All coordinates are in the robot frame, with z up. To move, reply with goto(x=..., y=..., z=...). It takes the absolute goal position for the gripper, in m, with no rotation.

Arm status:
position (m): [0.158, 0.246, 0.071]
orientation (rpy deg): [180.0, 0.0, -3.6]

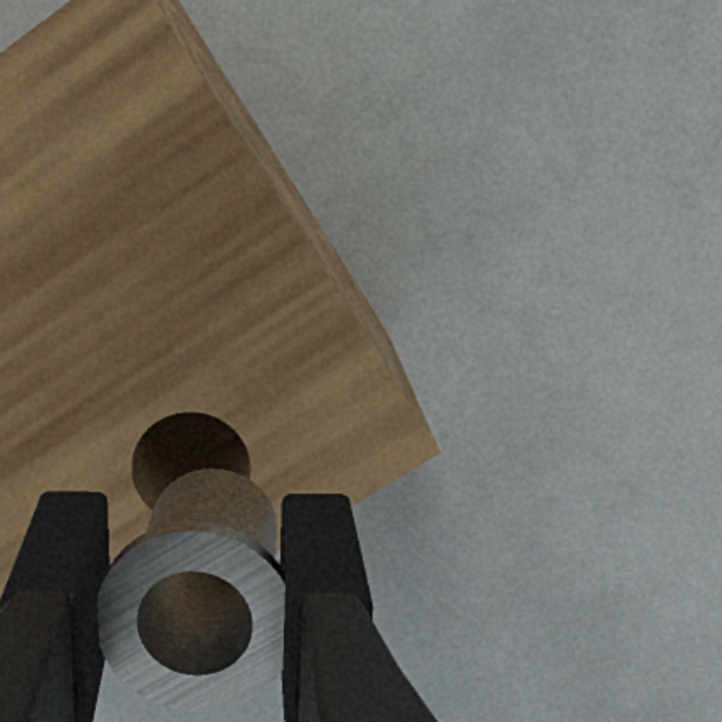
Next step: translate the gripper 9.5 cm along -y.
goto(x=0.158, y=0.151, z=0.071)
